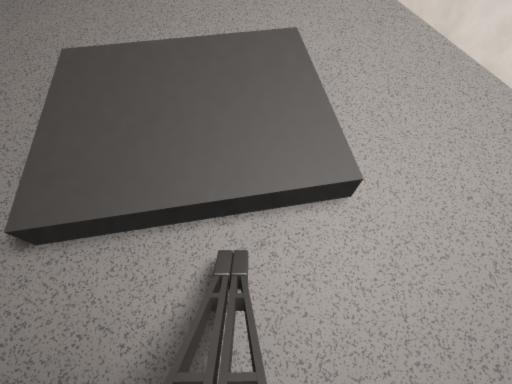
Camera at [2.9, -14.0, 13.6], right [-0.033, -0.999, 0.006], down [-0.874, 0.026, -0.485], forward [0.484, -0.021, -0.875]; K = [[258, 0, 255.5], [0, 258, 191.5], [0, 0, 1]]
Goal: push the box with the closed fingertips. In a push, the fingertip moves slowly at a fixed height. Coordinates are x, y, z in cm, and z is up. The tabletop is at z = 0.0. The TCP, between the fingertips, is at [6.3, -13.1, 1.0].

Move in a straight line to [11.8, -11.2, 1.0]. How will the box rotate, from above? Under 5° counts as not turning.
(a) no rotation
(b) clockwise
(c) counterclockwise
a

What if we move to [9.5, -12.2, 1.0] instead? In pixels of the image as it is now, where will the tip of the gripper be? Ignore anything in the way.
[218, 199]

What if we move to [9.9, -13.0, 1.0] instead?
[233, 192]
